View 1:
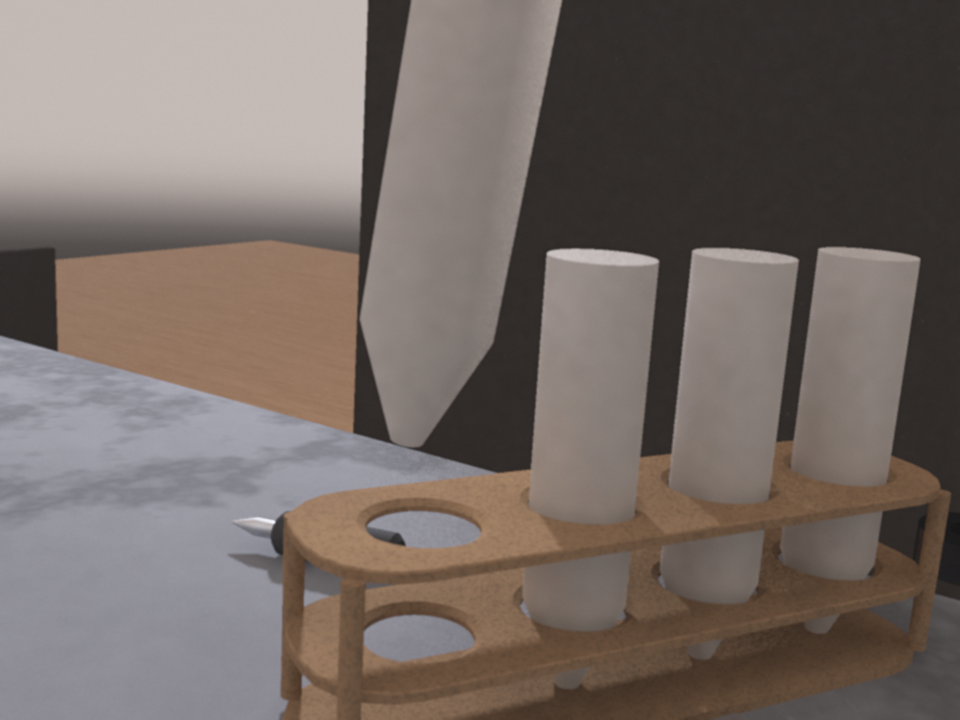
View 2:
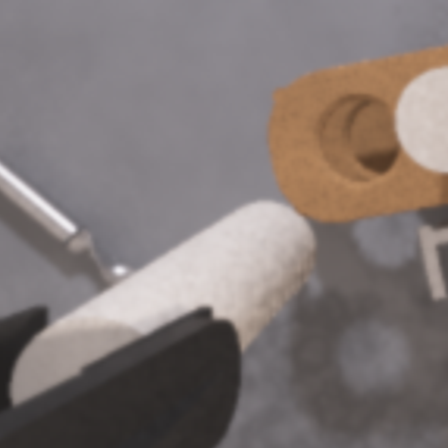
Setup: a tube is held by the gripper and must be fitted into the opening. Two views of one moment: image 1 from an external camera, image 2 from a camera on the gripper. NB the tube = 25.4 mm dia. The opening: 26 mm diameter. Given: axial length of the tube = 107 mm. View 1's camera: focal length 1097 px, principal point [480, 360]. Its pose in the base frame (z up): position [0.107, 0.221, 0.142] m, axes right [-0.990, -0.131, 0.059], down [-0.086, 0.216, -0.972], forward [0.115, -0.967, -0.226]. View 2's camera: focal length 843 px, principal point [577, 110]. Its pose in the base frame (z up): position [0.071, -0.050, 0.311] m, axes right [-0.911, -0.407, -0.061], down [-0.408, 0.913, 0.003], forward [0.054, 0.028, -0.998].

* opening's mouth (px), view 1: [424, 521]
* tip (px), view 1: [406, 440]
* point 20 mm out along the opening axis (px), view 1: [428, 435]
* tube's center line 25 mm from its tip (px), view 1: [428, 318]
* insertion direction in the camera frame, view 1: [-0.06, 0.97, 0.23]
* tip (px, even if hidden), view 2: [292, 228]
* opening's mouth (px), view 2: [359, 141]
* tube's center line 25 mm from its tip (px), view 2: [263, 252]
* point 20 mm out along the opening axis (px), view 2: [337, 143]
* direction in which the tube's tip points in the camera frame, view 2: [-0.04, -0.10, 0.99]
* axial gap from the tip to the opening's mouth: 27 mm
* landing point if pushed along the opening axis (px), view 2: [326, 216]
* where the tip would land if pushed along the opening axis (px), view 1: [400, 568]
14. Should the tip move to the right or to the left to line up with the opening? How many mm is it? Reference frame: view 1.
4 mm right
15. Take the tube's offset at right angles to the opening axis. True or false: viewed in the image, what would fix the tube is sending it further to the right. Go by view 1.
True
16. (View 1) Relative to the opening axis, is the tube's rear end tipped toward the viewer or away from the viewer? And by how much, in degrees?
4° toward
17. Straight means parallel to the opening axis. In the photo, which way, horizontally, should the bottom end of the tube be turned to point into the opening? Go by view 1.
Right
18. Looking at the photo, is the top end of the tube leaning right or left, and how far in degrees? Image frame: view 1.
Right, 7°
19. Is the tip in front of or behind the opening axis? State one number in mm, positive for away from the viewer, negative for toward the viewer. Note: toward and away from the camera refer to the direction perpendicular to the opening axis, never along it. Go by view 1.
-26
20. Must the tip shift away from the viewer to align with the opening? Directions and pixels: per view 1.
yes
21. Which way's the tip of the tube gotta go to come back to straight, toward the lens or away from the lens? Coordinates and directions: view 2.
Toward
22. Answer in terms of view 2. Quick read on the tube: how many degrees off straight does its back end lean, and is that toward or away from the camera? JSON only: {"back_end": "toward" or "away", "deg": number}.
{"back_end": "toward", "deg": 4}
